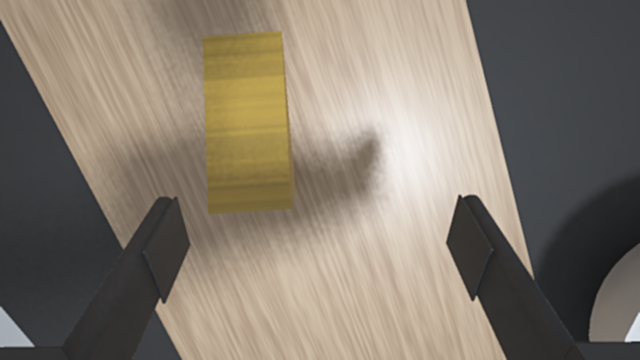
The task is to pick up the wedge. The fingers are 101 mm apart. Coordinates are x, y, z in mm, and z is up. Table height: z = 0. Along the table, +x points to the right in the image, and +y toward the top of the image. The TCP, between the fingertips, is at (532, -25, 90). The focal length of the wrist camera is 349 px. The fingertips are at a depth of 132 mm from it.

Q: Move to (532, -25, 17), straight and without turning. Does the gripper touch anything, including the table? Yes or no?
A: Yes

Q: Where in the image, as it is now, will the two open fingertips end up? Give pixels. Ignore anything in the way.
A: (231, 178) and (404, 177)

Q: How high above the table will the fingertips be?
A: 17 mm
